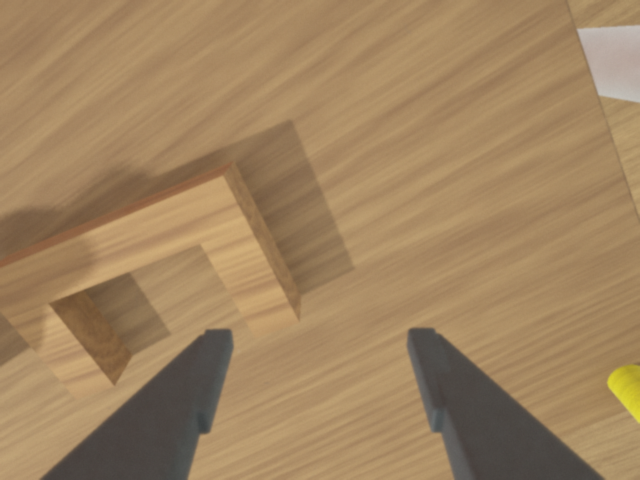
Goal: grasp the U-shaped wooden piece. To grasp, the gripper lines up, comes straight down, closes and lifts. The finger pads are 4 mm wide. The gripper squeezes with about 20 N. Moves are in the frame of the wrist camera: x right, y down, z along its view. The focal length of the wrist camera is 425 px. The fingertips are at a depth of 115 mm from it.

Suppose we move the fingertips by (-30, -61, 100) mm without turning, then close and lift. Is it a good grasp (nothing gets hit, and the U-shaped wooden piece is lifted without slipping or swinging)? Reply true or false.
false
